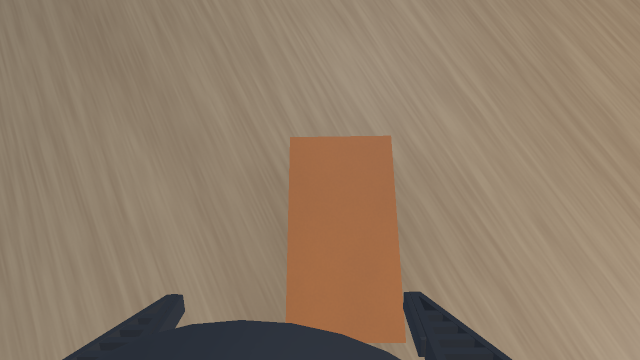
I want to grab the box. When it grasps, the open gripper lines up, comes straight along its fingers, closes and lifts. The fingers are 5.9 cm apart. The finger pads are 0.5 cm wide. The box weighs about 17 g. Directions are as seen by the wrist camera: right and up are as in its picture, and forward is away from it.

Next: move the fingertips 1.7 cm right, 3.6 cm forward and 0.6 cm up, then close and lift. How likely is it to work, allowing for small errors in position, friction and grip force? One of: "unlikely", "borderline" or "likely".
borderline
